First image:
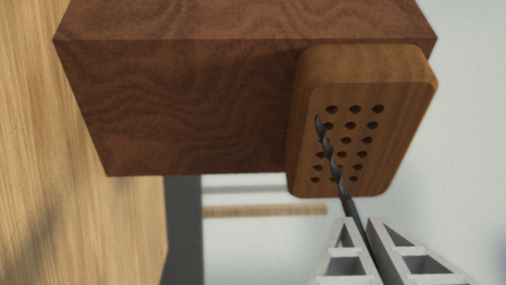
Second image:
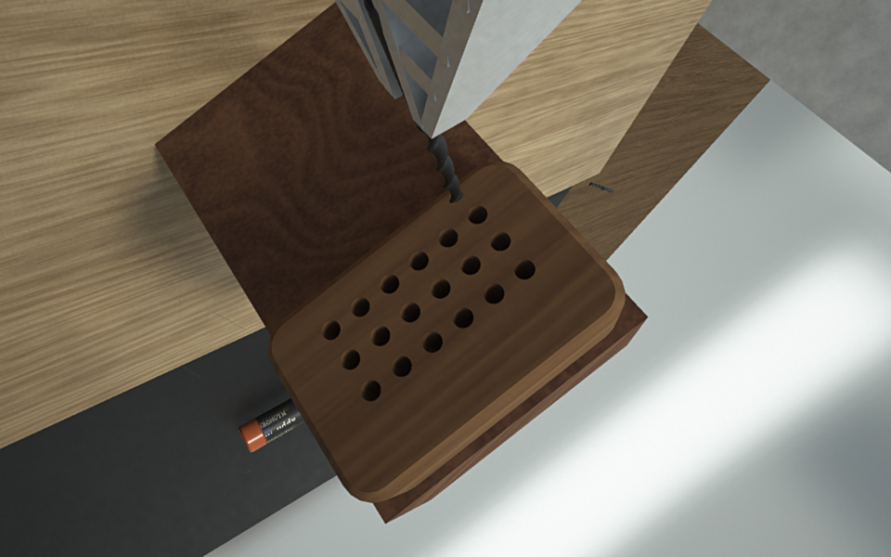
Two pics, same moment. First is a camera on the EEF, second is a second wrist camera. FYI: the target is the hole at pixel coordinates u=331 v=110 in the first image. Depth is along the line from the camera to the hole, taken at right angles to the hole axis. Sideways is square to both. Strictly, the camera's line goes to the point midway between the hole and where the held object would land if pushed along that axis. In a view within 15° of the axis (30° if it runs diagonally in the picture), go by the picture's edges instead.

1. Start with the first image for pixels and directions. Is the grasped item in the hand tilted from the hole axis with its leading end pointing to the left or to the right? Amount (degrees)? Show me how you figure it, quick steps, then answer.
Leading end at [316, 117]
30 mm back along its center line: [346, 200]
If it were straight, that would be at [335, 200]
The difference has a component of 11.0 px to the right
At about 3.97 px/mm, that's 11.0 / 3.97 = 2.8 mm
Its tail end leans asin(2.8 / 30) = 5° that way, so its leading end points to the left
Answer: Left, 5°
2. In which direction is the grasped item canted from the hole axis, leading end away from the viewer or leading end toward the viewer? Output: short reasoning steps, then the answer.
Leading end at [316, 117]
30 mm back along its center line: [346, 200]
If it were straight, that would be at [335, 200]
The difference has a component of 1.8 px away from the viewer
At about 2.09 px/mm, that's 1.8 / 2.09 = 0.9 mm
Its tail end leans asin(0.9 / 30) = 2° that way, so its leading end points toward the viewer
Answer: Toward
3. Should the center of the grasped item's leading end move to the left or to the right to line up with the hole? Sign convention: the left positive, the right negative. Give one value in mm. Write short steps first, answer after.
Leading end at [316, 117], hole at [331, 110]
Gap along the axis ≈ 2.0 mm
Pushed straight in, it lands at [315, 113]
Its miss has a component of 16.0 px to the left
Scale that way ≈ 3.31 px/mm
Offset = 16.0 / 3.31 = 4.8 mm
Answer: -4.8
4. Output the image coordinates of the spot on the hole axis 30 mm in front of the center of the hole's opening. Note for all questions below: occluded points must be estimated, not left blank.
[352, 191]
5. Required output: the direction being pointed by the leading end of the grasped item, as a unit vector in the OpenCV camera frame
[-0.15, -0.74, 0.66]
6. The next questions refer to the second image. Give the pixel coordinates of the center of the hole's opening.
[477, 214]
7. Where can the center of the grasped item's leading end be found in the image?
[456, 198]
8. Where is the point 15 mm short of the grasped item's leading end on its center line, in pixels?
[444, 167]
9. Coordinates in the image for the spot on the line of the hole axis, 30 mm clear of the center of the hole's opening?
[445, 134]
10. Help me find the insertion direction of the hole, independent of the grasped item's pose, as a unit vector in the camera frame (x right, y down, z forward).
[0.21, 0.27, 0.94]
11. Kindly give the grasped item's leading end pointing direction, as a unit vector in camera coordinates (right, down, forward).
[0.15, 0.19, 0.97]
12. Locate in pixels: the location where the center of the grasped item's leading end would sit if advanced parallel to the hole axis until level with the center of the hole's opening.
[458, 202]
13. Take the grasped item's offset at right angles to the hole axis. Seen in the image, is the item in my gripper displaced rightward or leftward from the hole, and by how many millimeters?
Leftward, 2.5 mm
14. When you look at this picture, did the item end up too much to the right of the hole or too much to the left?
left
